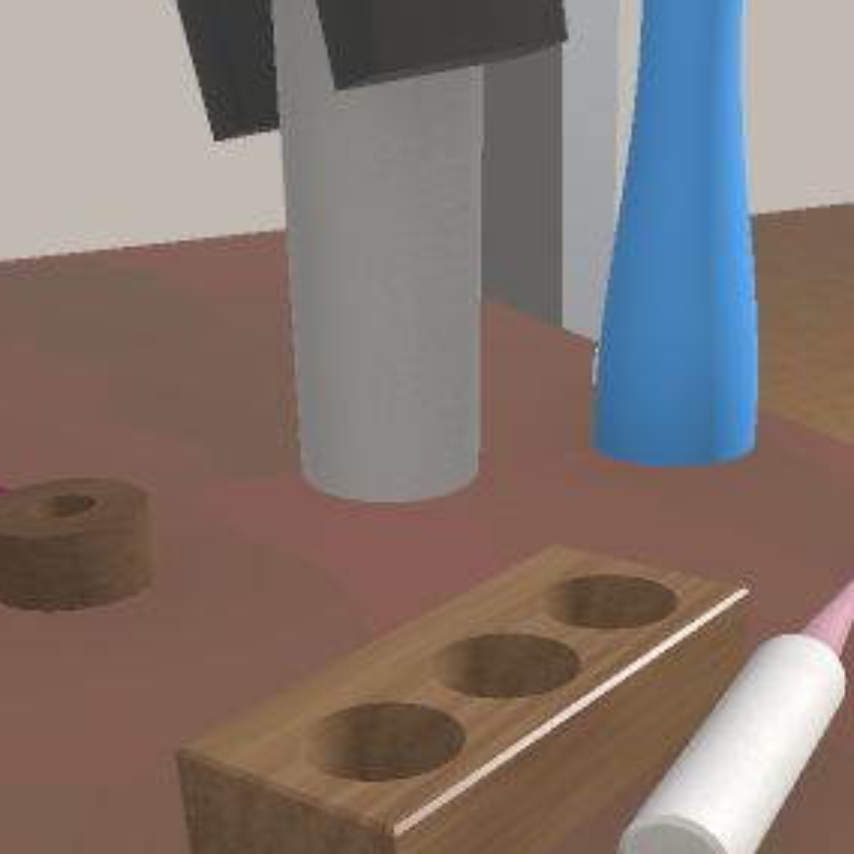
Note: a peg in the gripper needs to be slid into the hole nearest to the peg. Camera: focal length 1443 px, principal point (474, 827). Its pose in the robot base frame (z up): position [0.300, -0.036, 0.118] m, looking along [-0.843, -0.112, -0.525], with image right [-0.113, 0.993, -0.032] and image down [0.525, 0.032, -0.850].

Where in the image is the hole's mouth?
(382, 740)
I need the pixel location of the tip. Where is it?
(390, 467)
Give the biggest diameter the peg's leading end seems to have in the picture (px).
176 px
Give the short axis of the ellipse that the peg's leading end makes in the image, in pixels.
67 px
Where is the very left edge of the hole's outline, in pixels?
(299, 745)
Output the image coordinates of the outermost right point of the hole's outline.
(465, 734)
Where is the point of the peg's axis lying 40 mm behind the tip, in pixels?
(381, 128)
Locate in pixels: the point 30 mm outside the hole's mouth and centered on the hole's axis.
(367, 539)
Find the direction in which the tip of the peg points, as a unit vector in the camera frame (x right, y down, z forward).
[-0.01, 0.81, 0.58]
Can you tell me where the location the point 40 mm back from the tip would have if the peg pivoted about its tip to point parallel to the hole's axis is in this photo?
(368, 125)
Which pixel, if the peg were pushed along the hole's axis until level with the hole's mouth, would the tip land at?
(407, 735)
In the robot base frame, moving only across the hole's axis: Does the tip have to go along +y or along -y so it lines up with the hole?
-y
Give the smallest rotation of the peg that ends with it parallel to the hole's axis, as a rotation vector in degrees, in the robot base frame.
[3, -4, 0]
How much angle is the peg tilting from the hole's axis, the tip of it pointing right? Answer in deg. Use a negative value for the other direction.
-2
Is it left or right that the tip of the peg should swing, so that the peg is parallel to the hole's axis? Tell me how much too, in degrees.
right, 2°
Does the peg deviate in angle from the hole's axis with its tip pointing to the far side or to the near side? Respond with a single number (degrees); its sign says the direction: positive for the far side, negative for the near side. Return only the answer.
+4
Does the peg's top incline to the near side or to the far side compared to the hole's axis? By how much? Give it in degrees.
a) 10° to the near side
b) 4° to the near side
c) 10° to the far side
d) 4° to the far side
b
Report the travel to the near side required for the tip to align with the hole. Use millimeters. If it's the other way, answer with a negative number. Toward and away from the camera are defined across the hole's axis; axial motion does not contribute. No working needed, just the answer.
+1.0
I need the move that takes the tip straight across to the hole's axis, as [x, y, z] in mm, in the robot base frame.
[1.7, -3.3, 0.0]
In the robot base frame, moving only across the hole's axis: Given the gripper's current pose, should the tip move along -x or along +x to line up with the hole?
+x
